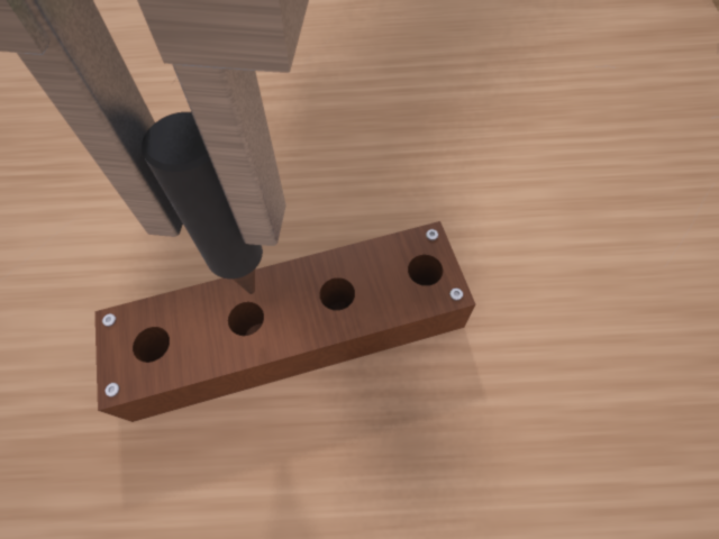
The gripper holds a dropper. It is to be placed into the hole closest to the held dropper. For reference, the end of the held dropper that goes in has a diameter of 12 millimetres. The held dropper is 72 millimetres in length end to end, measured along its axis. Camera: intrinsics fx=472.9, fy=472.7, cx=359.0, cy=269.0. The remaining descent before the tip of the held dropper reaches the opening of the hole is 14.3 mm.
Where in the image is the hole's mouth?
[246, 318]

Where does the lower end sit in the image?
[251, 290]

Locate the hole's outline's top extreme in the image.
[247, 301]

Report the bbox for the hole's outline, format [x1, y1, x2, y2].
[227, 301, 264, 335]

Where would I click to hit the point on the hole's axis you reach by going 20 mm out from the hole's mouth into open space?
[230, 297]

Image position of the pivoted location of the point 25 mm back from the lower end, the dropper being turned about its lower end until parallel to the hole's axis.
[231, 256]

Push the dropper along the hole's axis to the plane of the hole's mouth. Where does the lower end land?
[260, 306]

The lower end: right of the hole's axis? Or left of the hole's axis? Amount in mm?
4.9 mm right

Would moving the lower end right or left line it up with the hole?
left

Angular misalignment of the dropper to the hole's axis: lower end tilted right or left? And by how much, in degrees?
2 degrees left

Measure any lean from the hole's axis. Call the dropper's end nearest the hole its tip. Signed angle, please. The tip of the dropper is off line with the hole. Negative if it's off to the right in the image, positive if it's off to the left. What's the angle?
2°

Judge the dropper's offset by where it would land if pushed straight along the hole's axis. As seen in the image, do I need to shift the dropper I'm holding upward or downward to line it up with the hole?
downward

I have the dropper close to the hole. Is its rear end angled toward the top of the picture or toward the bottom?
Top
